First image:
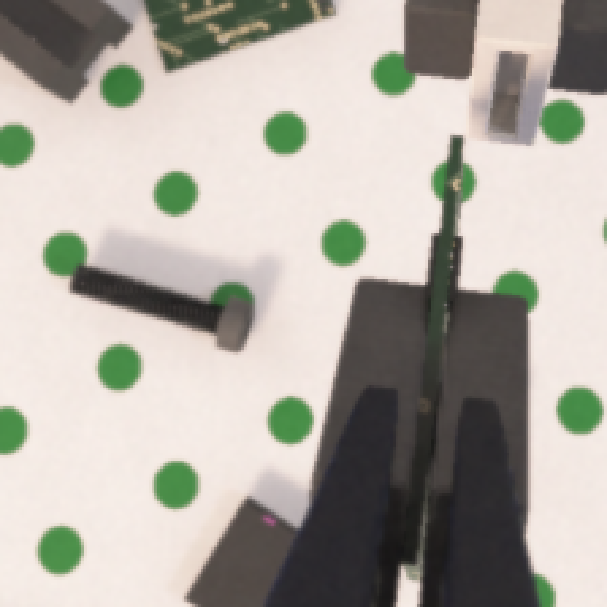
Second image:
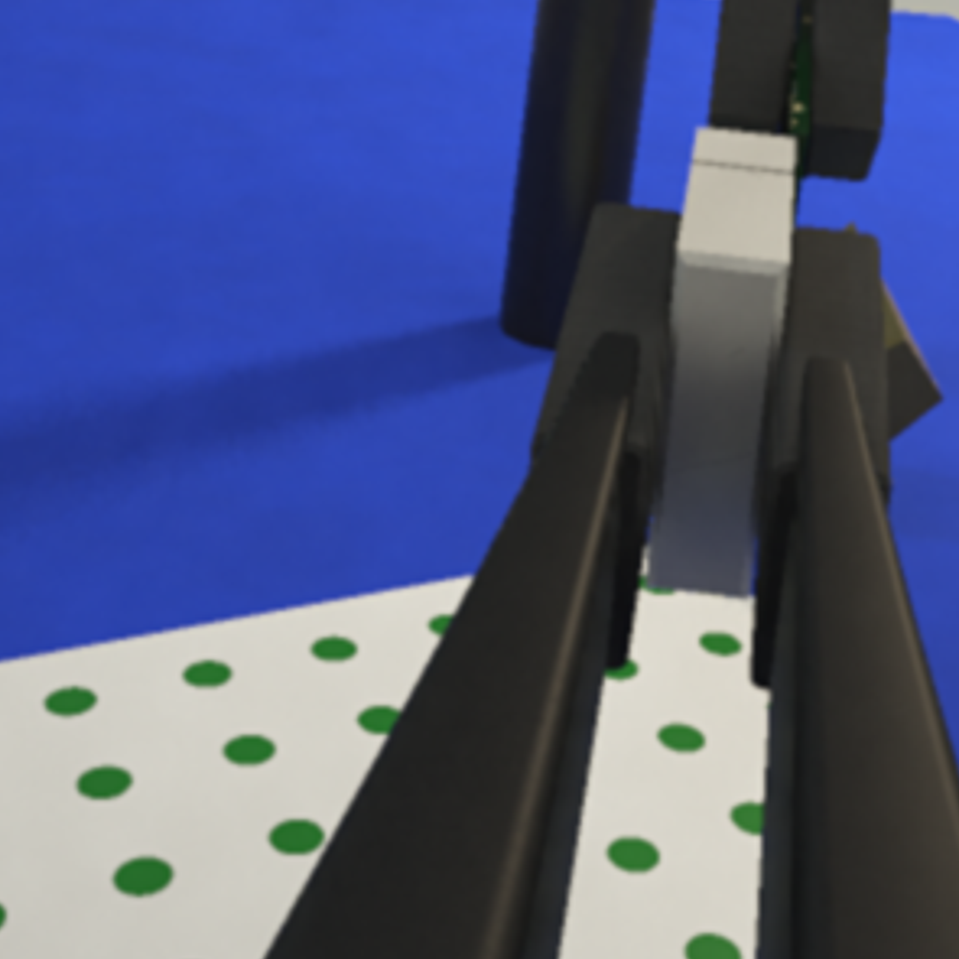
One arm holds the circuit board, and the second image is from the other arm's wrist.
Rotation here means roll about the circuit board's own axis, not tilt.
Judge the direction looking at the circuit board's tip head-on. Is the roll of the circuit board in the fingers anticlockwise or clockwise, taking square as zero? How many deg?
2 degrees clockwise
